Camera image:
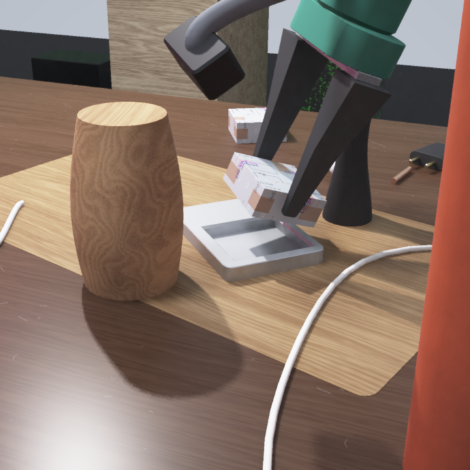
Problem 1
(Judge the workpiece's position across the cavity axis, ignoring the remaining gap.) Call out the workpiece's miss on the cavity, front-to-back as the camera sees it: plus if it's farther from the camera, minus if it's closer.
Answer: +10.0 mm
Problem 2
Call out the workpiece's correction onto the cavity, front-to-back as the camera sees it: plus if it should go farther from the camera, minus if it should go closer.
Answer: -10.0 mm
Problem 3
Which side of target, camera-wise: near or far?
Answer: Far.
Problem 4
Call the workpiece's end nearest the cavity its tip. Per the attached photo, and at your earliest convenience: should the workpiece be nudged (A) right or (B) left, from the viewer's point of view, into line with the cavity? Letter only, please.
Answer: B
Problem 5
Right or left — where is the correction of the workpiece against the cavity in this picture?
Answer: Left
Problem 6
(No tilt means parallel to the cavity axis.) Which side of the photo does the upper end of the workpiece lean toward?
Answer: The right.
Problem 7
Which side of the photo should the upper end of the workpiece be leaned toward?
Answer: The left.
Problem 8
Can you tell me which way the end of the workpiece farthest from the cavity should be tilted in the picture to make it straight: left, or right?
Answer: Left
